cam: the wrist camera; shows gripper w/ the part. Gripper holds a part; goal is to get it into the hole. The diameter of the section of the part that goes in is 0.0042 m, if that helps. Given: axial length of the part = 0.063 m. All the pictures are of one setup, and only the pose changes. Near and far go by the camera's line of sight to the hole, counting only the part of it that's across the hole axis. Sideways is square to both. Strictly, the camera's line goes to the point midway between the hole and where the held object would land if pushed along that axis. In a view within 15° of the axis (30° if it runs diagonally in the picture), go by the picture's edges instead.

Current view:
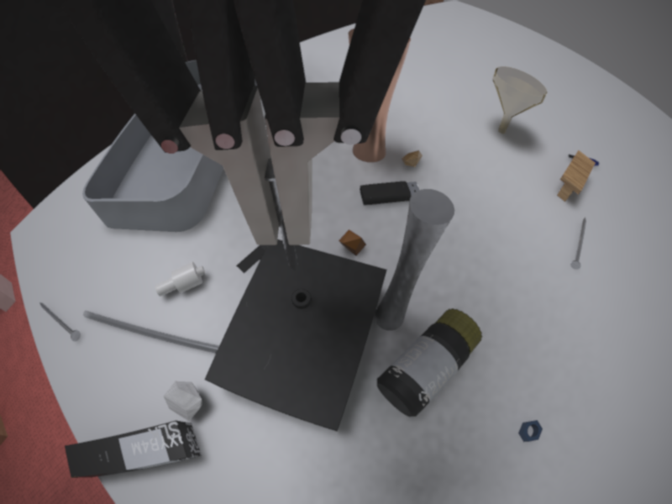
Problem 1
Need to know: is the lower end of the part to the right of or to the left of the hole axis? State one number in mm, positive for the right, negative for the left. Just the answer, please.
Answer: 0.0

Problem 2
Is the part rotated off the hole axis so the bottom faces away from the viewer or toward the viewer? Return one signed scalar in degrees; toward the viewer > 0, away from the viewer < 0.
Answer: 0.0

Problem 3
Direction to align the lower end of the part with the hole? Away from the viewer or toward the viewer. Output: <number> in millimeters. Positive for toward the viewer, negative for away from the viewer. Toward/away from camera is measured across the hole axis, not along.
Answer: -0.1

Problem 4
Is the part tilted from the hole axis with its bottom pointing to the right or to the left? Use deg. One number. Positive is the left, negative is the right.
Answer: 0.0
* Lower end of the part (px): (294, 270)
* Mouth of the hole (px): (301, 297)

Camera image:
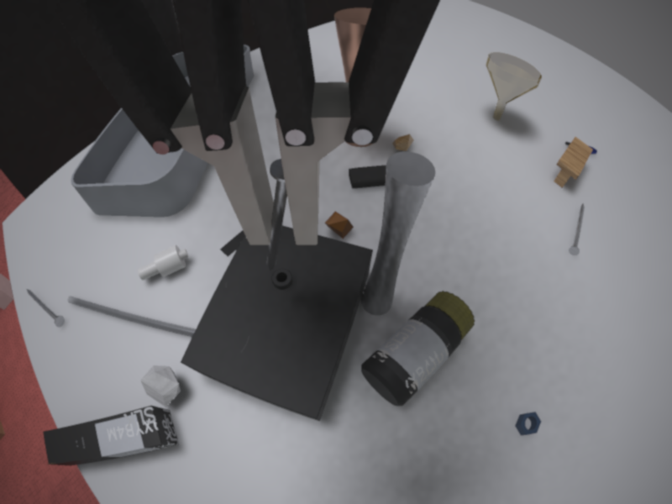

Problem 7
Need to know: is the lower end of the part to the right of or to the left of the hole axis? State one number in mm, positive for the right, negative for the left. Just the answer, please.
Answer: -4.0

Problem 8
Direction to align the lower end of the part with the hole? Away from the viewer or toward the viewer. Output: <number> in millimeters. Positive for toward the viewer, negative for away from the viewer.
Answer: -4.7

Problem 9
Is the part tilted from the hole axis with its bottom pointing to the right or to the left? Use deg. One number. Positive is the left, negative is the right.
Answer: 12.6
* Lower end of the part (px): (270, 270)
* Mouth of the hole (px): (281, 277)

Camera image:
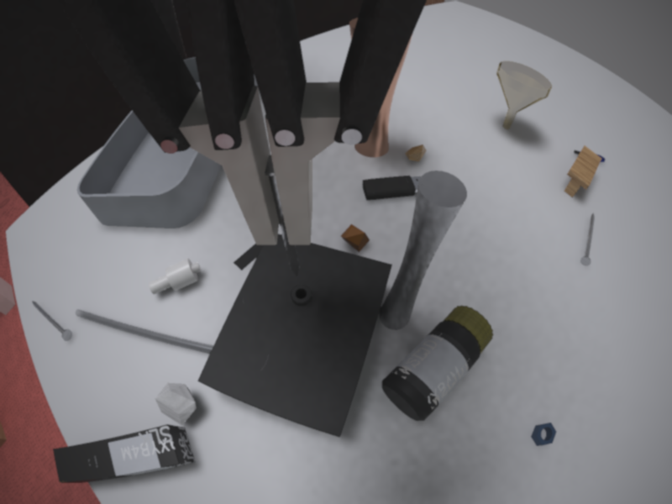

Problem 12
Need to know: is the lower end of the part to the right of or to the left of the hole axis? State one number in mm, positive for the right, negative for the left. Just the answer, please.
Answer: 0.0

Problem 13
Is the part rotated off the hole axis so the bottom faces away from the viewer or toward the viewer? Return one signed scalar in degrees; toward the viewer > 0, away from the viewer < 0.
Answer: 3.2

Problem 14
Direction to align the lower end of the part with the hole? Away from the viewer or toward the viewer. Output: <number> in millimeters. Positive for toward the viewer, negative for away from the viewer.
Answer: -0.1

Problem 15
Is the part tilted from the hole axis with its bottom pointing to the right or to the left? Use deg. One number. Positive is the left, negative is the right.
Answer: -0.1
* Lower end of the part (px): (296, 275)
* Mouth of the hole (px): (300, 293)

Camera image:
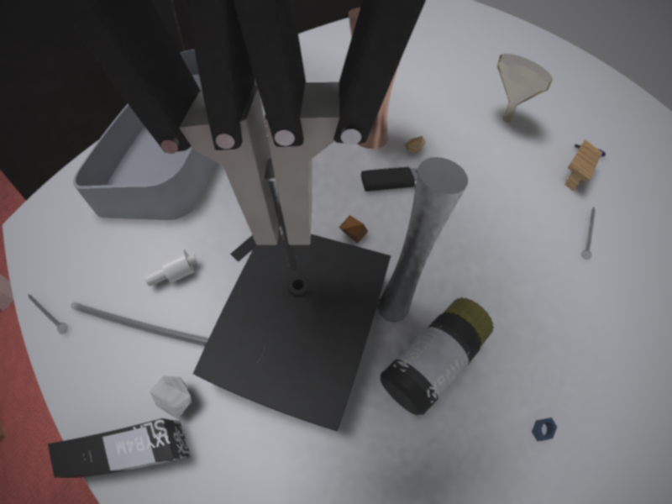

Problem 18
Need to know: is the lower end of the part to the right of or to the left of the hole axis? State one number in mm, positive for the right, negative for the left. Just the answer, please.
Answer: 0.0

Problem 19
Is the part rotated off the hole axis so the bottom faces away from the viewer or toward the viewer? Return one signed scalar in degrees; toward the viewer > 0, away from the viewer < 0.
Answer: 0.0

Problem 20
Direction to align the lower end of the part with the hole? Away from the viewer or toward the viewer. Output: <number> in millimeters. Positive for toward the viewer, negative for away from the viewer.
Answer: 0.0

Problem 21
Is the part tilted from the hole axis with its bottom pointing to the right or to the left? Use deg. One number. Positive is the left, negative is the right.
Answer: 0.0
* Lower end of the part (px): (294, 270)
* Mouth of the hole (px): (298, 284)

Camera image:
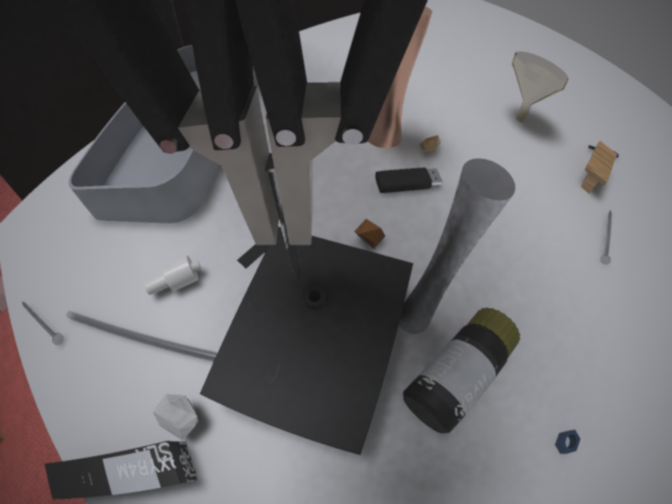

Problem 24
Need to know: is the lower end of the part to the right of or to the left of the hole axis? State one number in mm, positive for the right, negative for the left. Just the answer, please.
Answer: -5.5

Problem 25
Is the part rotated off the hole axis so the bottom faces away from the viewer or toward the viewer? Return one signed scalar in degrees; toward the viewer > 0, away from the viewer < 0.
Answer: 7.4

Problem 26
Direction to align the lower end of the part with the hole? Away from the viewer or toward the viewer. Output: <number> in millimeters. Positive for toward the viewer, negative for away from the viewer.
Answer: 7.4

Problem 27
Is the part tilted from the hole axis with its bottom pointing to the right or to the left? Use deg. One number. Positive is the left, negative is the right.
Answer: -1.1
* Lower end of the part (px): (299, 278)
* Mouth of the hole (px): (314, 295)

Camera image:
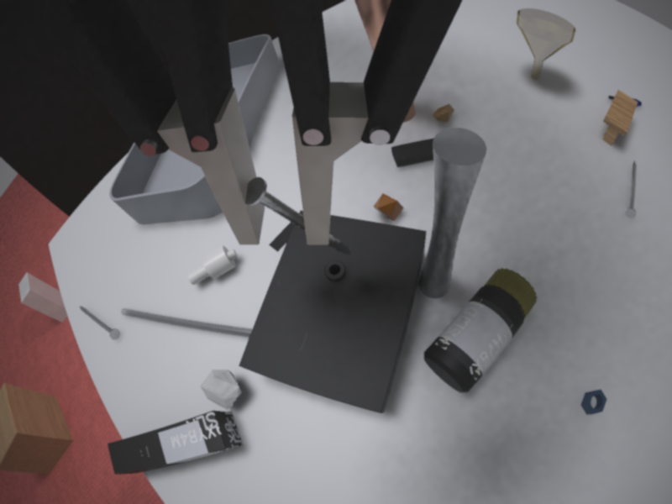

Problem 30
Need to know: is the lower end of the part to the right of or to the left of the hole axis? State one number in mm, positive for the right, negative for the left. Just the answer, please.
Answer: 9.6

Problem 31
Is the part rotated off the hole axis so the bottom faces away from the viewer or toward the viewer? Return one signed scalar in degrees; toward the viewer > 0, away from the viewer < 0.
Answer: -0.5

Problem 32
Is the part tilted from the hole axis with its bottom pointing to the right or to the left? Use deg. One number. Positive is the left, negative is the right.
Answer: -20.0
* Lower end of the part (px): (350, 253)
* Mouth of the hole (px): (334, 269)
